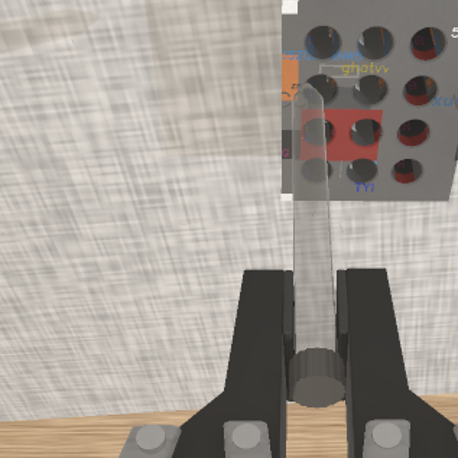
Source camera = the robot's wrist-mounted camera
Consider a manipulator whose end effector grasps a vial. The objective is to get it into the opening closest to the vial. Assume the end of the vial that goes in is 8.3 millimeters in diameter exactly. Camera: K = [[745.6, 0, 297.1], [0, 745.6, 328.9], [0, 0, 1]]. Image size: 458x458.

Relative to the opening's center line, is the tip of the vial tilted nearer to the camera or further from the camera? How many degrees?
0.0°
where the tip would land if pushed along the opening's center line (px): (305, 43)
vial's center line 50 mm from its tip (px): (311, 209)
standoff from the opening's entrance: 22.4 mm
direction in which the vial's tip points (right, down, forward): [-0.01, -0.76, 0.64]
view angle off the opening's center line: 29.0°
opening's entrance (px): (322, 43)

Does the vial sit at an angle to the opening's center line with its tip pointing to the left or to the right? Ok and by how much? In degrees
0.0°
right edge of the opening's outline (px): (340, 42)
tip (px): (307, 86)
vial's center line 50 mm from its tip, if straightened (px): (311, 209)

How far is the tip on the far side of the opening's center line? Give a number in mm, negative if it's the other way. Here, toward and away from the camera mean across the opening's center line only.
-0.3
